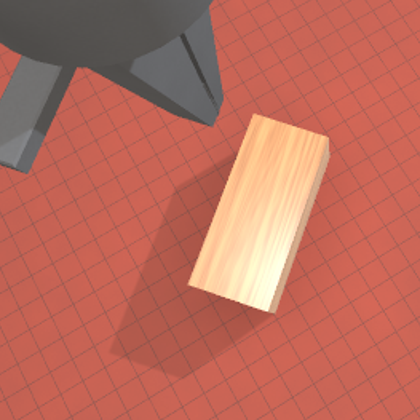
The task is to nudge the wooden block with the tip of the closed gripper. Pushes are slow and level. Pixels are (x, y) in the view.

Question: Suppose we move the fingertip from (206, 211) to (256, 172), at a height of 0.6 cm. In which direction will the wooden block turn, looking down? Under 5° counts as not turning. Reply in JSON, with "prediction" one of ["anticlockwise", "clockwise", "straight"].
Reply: {"prediction": "clockwise"}
